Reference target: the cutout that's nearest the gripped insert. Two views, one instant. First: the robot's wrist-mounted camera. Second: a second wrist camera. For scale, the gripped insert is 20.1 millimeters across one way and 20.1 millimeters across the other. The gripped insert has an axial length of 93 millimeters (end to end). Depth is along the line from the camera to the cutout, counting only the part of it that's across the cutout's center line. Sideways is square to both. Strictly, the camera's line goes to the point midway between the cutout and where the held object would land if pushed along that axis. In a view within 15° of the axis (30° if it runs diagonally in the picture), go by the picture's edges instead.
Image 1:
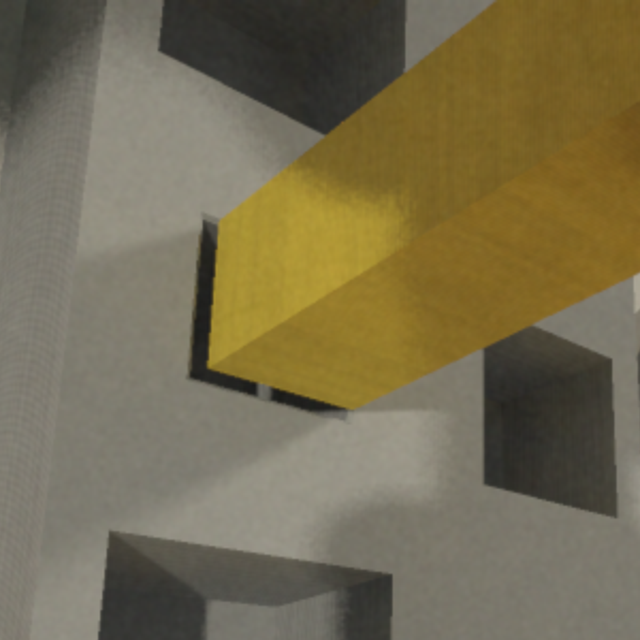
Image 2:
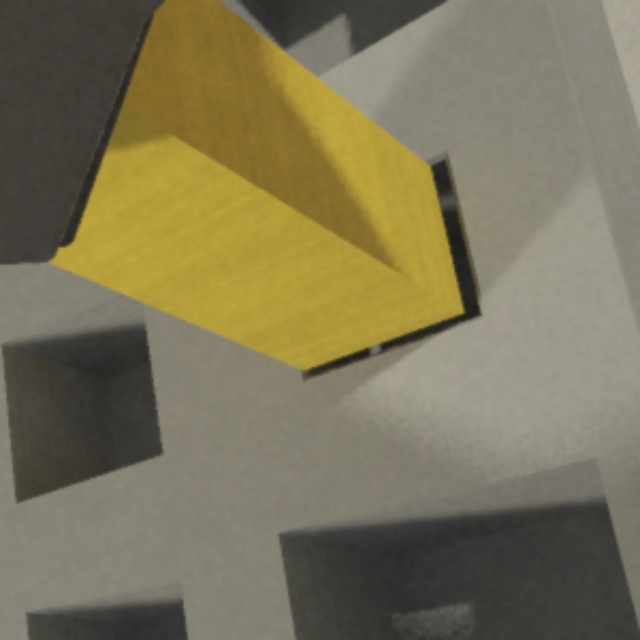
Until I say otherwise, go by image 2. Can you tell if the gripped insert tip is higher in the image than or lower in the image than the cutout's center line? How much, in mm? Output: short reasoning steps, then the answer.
Tip at (364, 272), cutout at (372, 270)
Gap along the axis ≈ 1.2 mm
Pushed straight in, it lands at (368, 274)
Its miss has a component of 5.1 px down in the image
Scale that way ≈ 8.54 px/mm
Offset = 5.1 / 8.54 = 0.6 mm
Answer: 0.6 mm lower

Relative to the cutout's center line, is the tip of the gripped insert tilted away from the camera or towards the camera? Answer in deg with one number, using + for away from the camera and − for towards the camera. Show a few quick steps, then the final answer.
Tip at (364, 272)
50 mm back along its center line: (125, 132)
If it were straight, that would be at (125, 131)
The difference has a component of 0.7 px towards the camera
At about 7.01 px/mm, that's 0.7 / 7.01 = 0.1 mm
Its rear end leans asin(0.1 / 50) = 0° that way
Answer: 0
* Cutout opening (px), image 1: (280, 322)
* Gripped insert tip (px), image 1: (288, 318)
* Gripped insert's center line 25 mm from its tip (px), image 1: (405, 246)
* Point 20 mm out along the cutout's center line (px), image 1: (369, 267)
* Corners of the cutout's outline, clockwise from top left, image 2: (281, 234), (443, 157), (480, 314), (306, 375)
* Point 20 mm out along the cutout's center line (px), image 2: (292, 223)
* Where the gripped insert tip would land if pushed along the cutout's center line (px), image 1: (283, 321)
